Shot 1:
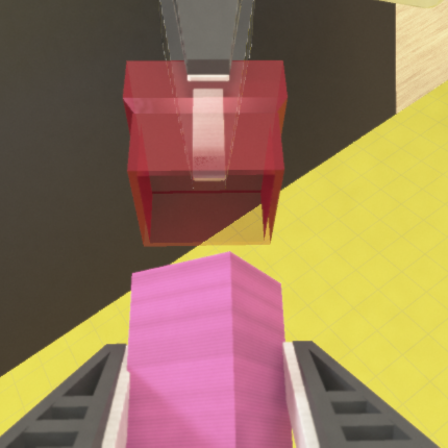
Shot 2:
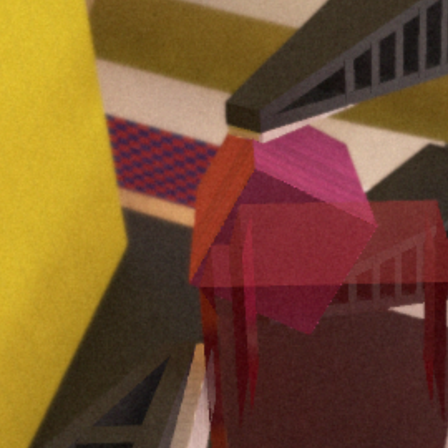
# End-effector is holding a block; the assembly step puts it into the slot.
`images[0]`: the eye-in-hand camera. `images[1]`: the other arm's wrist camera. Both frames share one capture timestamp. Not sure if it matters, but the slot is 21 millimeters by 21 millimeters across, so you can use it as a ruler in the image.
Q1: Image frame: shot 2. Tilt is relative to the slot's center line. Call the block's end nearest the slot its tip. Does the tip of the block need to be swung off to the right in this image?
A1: No.
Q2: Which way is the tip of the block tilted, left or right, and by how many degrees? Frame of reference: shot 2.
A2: Right, 6.6 degrees
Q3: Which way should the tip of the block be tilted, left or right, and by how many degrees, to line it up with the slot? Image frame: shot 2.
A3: Left, 6.6 degrees
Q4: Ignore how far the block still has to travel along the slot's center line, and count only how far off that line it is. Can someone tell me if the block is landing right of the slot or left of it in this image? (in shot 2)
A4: It's landing left of it.
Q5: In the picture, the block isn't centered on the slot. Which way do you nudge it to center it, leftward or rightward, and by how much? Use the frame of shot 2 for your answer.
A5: Rightward, 7.4 mm
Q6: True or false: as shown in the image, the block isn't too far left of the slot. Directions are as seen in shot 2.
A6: False
